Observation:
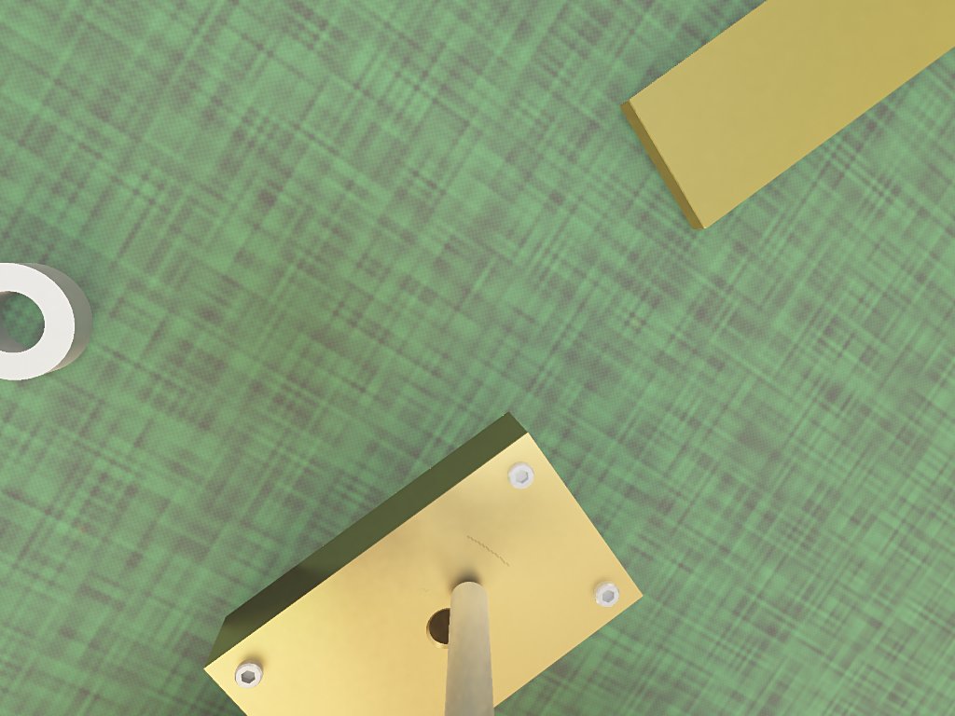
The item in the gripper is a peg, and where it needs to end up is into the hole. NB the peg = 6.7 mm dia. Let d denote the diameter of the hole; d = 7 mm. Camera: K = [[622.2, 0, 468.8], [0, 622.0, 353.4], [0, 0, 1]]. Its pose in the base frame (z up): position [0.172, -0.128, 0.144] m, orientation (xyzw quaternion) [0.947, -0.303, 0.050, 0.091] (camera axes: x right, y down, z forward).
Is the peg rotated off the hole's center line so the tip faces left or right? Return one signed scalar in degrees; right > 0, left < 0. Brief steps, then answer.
Tip at (469, 597)
20 mm back along its center line: (469, 669)
If it were straight, that would be at (489, 667)
The difference has a component of 20.0 px left
At about 6.74 px/mm, that's 20.0 / 6.74 = 3.0 mm
Its tail end leans asin(3.0 / 20) = 9° that way, so its tip points right
Final answer: 9
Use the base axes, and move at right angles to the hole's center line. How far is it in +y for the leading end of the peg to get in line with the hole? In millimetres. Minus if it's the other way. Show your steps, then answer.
Move right ≈ -5.1 mm, along [0.92, -0.38, 0.00]
Move away from the camera ≈ 5.9 mm, along [-0.38, -0.92, 0.00]
y: -5.1 × -0.38 + 5.9 × -0.92 = -3.5 mm
Final answer: -3.5
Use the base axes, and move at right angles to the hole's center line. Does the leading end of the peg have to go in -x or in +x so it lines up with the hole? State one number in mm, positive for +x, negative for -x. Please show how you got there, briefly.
Move right ≈ -5.1 mm, along [0.92, -0.38, 0.00]
Move away from the camera ≈ 5.9 mm, along [-0.38, -0.92, 0.00]
x: -5.1 × 0.92 + 5.9 × -0.38 = -6.9 mm
Final answer: -6.9
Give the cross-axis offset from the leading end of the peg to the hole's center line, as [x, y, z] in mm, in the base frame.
[-6.9, -3.5, 0.0]
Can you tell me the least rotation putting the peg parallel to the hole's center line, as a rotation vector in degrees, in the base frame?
[5, 7, 0]
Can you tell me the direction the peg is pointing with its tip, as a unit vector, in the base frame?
[0.13, -0.08, -0.99]
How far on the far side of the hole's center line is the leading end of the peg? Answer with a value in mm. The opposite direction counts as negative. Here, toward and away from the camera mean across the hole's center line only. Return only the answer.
-5.9
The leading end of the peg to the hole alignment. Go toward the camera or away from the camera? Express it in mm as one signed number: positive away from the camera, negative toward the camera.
5.9
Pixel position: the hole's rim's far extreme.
(452, 645)
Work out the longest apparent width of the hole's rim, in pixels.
38 px
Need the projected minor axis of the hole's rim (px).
34 px
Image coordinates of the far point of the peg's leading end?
(472, 610)
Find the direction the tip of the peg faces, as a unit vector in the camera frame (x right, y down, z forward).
[0.00, -0.15, 0.99]
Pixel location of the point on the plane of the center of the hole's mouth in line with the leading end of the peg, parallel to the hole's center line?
(467, 592)
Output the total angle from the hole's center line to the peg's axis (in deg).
9°
